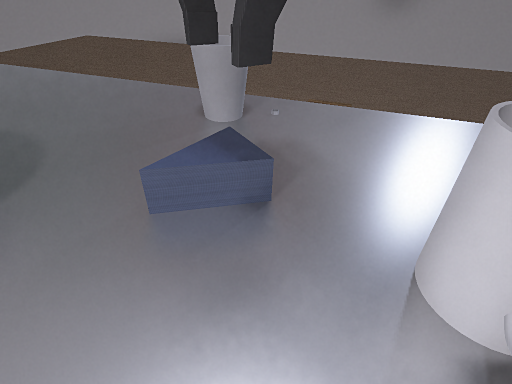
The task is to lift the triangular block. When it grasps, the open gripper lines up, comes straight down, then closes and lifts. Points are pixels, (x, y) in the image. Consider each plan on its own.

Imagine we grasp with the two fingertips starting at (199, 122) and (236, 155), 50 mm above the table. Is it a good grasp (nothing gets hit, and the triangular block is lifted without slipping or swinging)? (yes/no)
no

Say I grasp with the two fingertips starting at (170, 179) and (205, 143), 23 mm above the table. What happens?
A finger hits the triangular block on the way in.

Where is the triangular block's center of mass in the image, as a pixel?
(218, 171)

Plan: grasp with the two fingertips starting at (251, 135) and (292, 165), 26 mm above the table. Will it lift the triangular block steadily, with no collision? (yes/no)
no

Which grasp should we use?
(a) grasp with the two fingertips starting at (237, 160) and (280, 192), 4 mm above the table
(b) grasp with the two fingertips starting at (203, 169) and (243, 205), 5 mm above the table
(b)
